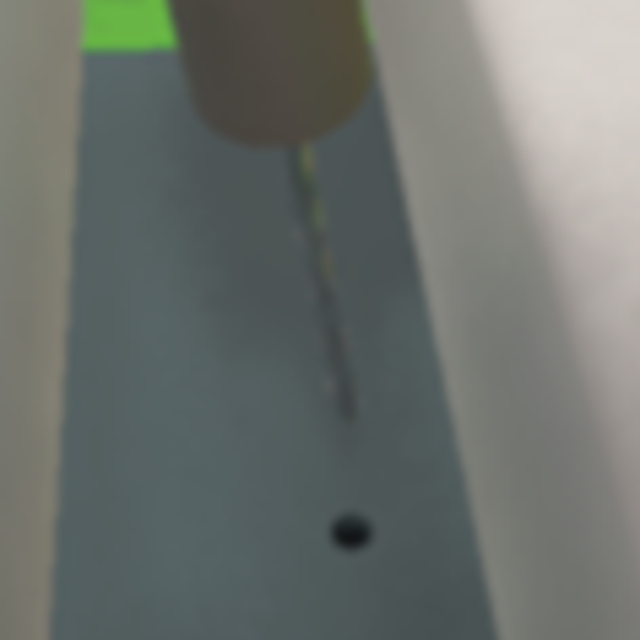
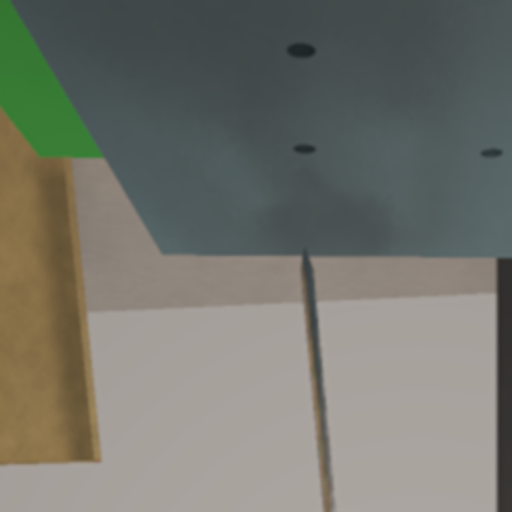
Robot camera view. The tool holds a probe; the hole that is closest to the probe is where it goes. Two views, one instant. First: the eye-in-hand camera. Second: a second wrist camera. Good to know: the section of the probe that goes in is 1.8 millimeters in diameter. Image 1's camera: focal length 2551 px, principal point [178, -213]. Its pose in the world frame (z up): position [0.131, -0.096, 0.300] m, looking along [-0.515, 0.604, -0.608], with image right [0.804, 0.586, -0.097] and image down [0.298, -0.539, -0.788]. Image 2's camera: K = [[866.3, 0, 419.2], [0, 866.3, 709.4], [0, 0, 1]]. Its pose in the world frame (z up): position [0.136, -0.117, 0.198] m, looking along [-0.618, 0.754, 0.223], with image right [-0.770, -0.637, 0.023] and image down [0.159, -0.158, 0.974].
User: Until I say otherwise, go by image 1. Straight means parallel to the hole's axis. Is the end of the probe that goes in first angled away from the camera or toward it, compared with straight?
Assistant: away
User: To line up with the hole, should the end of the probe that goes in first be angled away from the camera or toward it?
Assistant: toward
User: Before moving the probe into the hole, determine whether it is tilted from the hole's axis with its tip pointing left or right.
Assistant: Right
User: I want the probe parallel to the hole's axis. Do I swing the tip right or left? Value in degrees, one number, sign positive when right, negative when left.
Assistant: -3
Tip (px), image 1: [350, 424]
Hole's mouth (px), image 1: [351, 532]
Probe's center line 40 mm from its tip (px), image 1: [274, 49]
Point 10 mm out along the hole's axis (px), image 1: [343, 441]
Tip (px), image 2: [304, 248]
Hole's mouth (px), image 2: [304, 149]
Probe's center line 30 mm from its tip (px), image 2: [326, 474]
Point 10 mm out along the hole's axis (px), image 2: [308, 232]
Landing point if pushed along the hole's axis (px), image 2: [300, 148]
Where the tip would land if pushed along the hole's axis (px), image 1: [360, 533]
